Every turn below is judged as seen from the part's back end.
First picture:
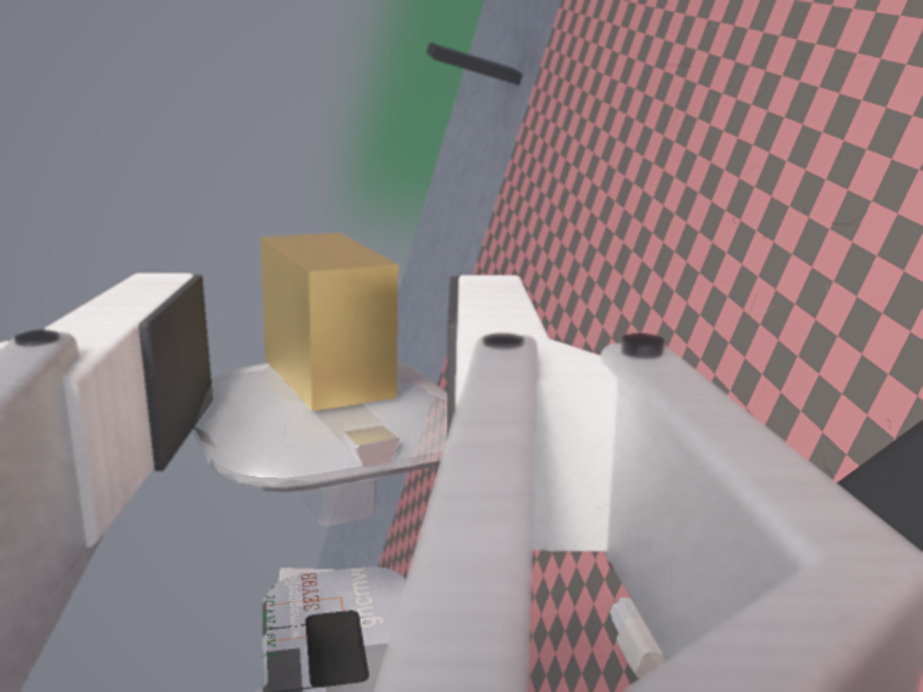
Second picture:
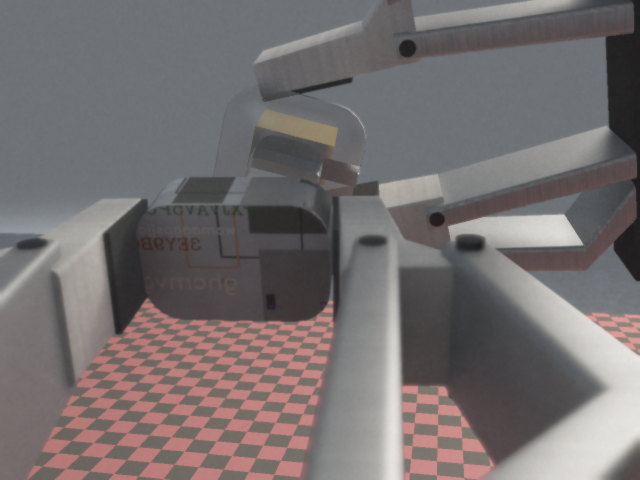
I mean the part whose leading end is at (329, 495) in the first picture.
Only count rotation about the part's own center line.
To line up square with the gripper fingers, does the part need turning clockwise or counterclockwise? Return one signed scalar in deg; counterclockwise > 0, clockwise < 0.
-27.2

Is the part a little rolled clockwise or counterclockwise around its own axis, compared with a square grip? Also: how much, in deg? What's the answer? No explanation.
Counterclockwise, 27.2°

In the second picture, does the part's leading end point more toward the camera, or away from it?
Toward
